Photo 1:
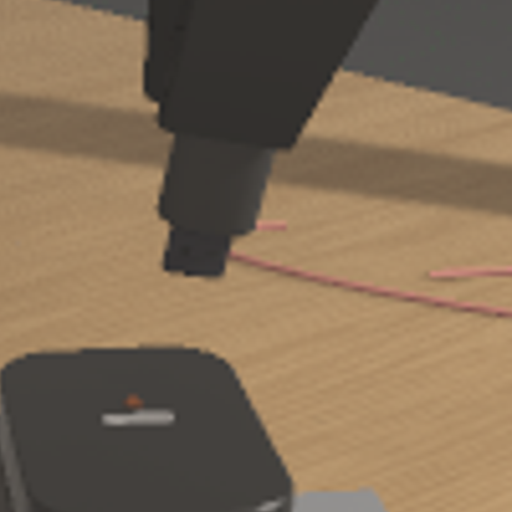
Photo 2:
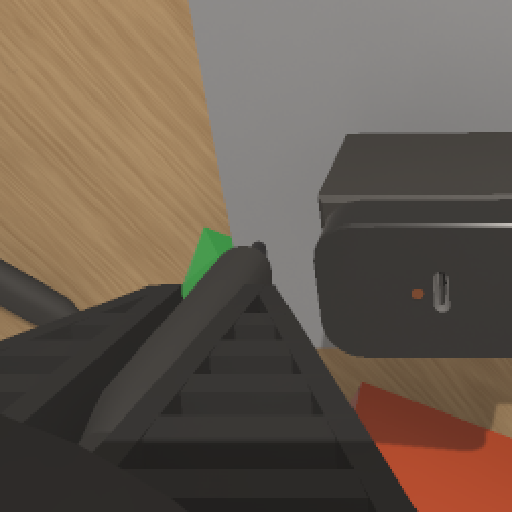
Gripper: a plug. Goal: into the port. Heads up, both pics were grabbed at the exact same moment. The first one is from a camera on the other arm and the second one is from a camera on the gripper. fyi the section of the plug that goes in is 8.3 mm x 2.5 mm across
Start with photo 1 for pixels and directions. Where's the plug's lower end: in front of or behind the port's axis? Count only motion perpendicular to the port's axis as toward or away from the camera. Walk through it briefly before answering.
Photo 1: tip at [191, 273], port at [138, 418]
Photo 2: tip at [260, 263], port at [441, 292]
Let g be the gap along the axis, d the offset away from photo 1's camera, and s the offset to the right in photo 1
s ≈ 5.8 mm
In photo 1 it looks 18.9 mm out along the axis: 0.92 g + 0.4 d - 0.01 s = 18.9
In photo 2 it looks -30.5 mm across the axis (right is positive): -1.0 d + 0.05 s = -30.5
Solving: g = 7.2 mm, d = 30.8 mm
So: behind
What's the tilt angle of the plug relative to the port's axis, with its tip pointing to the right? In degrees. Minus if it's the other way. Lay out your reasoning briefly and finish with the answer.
Tip at [191, 273]
10 mm back along its center line: [210, 200]
If it were straight, that would be at [194, 198]
The difference has a component of 15.5 px to the right
At about 7.92 px/mm, that's 15.5 / 7.92 = 2.0 mm
Its rear end leans asin(2.0 / 10) = 12° that way, so its tip points to the left
So: -12
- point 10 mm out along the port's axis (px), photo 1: [141, 338]
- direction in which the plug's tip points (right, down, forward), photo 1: [-0.18, 0.86, 0.48]
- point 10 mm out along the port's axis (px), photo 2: [436, 330]
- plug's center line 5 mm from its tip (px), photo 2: [250, 277]
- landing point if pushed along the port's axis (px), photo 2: [273, 239]
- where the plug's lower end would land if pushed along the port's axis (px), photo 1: [189, 325]
